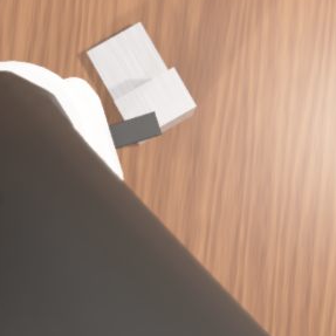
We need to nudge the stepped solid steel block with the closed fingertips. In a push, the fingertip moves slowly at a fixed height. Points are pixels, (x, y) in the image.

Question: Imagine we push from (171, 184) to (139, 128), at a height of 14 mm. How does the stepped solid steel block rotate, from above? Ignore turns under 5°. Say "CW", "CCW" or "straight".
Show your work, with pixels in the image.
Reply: In the image, it goes mostly up.
The center of mass is at (149, 97).
The push's line passes left of the center of mass.
Pushing up, left of the center of mass, turns it clockwise.
Answer: CW
